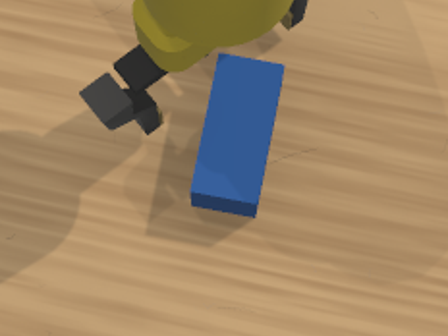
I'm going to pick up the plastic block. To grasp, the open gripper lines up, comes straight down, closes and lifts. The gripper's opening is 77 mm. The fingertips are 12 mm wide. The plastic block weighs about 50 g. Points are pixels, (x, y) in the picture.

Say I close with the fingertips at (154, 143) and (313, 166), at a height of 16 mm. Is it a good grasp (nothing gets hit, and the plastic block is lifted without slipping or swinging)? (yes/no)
yes
